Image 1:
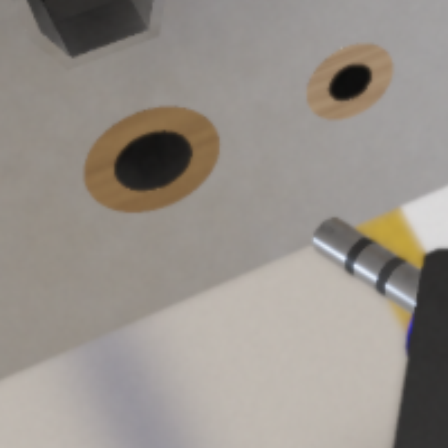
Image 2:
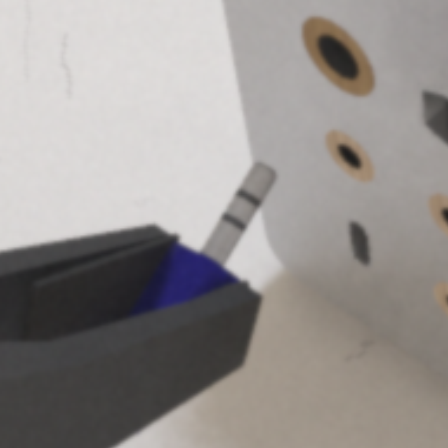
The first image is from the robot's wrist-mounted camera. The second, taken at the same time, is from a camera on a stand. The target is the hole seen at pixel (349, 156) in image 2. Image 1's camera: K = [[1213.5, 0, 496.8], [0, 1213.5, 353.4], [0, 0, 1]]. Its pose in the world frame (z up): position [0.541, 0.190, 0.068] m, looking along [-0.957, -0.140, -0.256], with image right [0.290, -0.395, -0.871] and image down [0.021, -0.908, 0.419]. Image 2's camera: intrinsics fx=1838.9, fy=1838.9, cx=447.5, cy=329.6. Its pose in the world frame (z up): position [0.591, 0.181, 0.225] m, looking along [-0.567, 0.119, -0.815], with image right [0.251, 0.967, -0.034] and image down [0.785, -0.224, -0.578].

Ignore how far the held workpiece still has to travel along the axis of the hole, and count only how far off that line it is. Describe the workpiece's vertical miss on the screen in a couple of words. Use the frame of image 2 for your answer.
Too far up

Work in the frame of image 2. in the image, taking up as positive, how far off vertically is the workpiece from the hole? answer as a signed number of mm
+6.0 mm

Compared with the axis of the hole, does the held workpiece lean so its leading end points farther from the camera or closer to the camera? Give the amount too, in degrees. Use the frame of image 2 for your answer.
15 deg closer

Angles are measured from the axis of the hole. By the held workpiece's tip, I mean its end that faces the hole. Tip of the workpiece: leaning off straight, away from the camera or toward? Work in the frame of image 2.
Toward

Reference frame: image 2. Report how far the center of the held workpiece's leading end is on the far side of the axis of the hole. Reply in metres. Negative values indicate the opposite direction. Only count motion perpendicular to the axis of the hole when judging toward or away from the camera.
-0.0067

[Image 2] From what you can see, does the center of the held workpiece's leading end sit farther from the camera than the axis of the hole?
No
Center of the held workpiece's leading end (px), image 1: (323, 233)
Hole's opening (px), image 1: (350, 82)
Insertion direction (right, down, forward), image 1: [-0.49, -0.74, 0.45]
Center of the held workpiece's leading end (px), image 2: (267, 167)
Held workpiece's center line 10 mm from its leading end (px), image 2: (226, 235)
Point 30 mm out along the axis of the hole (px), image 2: (191, 302)
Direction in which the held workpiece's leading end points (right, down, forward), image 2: [0.49, -0.86, 0.15]
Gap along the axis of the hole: 0.0130 m
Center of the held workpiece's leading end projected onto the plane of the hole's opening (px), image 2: (335, 105)
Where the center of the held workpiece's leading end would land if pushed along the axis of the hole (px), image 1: (261, 130)
